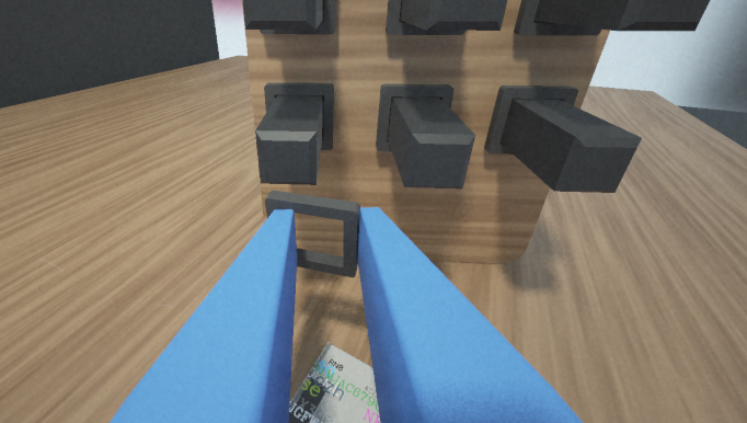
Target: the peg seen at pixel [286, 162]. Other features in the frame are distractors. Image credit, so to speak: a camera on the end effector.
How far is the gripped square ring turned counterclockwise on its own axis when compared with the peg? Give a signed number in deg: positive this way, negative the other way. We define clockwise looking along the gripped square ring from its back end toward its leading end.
1
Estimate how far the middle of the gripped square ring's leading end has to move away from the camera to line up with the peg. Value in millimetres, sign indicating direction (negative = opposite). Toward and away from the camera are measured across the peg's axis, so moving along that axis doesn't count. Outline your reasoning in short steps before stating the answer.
Leading end at (315, 229), peg at (286, 162)
Gap along the axis ≈ 5.6 mm
Pushed straight on, it lands at (316, 218)
Its miss has a component of 49.7 px away from the camera
Scale that way ≈ 2.9 px/mm
Offset = 49.7 / 2.9 = 17.1 mm
So: -17.1
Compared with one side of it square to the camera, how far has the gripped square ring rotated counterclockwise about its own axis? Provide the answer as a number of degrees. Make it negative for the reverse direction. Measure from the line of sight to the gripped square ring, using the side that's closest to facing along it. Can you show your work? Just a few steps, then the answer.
Across its leading end, its midline runs from (275, 222) to (359, 237)
Square to the camera, that would run from (275, 213) to (356, 246)
So it's rolled about 18° counterclockwise
So: 18
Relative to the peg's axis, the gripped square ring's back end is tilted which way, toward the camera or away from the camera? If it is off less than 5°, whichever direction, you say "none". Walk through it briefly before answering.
Leading end at (315, 229)
10 mm back along its center line: (305, 255)
If it were straight, that would be at (313, 253)
The difference has a component of 4.0 px away from the camera
At about 2.88 px/mm, that's 4.0 / 2.88 = 1.4 mm
Its back end leans asin(1.4 / 10) = 8° that way, so its leading end points toward the camera
So: away
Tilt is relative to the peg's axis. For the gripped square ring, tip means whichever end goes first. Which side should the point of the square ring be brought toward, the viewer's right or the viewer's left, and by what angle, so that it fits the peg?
The viewer's left, 11°
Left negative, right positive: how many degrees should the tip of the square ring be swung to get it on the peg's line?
-11°
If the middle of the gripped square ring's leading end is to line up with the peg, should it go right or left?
left
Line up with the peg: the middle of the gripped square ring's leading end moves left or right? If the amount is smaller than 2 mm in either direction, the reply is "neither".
left
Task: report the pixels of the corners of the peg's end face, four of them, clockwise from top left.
(261, 140), (308, 141), (309, 182), (265, 181)
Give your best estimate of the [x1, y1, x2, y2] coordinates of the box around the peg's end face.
[261, 140, 309, 182]
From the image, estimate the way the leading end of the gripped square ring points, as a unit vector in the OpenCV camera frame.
[0.27, -0.54, 0.80]
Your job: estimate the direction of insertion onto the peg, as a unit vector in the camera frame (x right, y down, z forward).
[0.05, -0.47, 0.88]
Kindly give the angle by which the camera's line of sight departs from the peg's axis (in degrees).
28°
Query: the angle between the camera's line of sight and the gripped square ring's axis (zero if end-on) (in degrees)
47°
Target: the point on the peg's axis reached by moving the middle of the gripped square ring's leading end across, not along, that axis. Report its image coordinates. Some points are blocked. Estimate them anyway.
(283, 171)
